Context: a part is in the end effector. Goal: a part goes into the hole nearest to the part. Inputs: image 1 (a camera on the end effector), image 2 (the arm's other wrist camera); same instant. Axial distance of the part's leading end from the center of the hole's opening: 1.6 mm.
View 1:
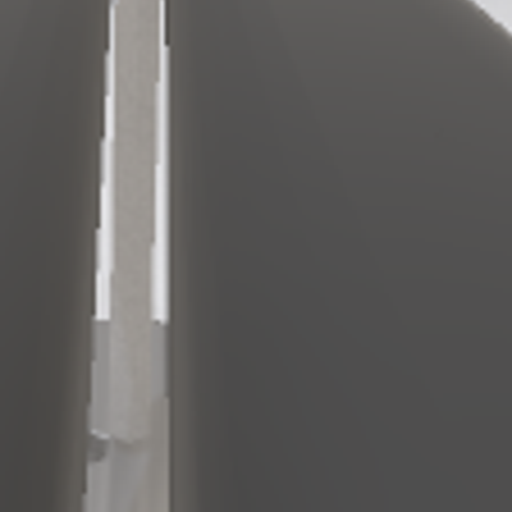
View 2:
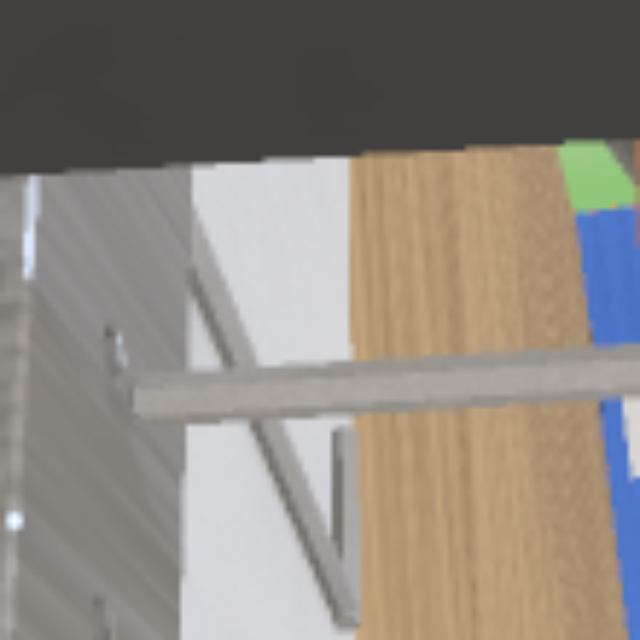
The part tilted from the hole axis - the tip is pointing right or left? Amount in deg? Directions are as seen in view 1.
1 degree left
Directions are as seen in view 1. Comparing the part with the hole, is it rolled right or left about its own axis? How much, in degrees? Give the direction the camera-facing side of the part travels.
Can't tell exactly from this view: probably between 22 degrees left and 11 degrees right. A closer look or another angle would help.
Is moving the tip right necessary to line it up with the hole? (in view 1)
No
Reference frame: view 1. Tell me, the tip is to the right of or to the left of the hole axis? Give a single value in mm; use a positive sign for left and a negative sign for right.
-3.6
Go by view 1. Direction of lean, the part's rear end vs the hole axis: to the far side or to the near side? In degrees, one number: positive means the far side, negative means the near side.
0
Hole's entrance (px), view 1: (83, 446)
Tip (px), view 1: (128, 428)
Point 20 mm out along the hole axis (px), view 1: (81, 230)
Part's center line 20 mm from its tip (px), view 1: (133, 210)
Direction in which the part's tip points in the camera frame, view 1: [-0.01, 0.93, 0.36]
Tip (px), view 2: (137, 401)
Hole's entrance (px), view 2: (114, 353)
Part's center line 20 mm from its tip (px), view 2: (435, 383)
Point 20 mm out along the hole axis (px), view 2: (409, 330)
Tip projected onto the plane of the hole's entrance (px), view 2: (113, 402)
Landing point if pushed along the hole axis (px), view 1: (128, 445)
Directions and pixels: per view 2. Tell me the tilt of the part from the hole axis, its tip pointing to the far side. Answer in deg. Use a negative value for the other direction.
0
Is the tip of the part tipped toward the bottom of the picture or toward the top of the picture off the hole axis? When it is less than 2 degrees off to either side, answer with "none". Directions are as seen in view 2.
none
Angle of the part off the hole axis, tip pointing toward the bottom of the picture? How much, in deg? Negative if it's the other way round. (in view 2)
-1
